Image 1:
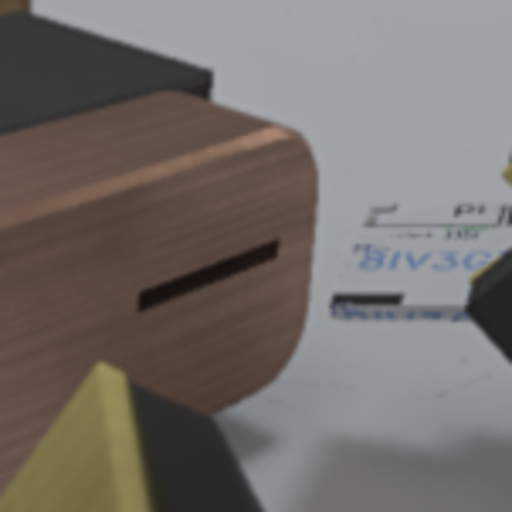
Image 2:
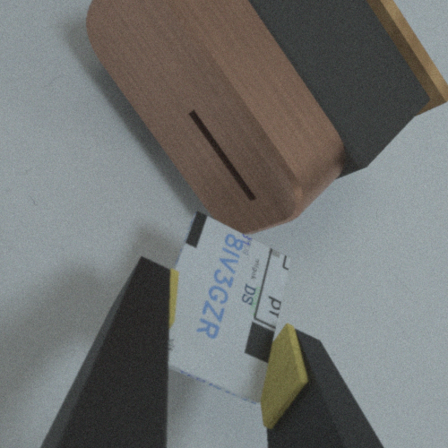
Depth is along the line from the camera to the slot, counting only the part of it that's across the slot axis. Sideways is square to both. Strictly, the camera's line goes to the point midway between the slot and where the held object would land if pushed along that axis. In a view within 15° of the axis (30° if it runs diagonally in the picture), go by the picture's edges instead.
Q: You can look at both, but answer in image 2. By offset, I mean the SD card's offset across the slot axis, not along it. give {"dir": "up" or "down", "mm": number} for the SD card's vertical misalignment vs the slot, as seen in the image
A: {"dir": "down", "mm": 16.6}

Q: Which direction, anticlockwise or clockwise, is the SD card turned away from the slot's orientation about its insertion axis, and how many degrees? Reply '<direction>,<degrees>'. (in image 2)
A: anticlockwise,11

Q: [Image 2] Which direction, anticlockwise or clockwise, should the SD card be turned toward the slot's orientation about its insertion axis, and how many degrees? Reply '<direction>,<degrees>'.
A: clockwise,11

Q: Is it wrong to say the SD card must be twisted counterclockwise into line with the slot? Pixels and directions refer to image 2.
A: Yes

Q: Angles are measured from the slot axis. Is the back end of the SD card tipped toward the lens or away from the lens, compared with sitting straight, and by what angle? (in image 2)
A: Toward the lens, 6°

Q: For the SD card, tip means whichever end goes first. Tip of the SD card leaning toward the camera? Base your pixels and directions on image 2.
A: No

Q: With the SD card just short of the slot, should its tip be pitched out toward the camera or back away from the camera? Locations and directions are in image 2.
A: Out toward the camera

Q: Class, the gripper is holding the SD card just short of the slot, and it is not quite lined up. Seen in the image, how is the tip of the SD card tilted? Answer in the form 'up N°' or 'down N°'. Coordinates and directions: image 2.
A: up 25°

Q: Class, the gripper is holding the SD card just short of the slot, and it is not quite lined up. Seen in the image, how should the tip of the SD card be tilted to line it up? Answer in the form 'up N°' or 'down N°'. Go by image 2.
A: down 25°

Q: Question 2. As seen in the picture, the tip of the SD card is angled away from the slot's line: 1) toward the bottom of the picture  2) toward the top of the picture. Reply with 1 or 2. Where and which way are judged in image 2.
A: 2
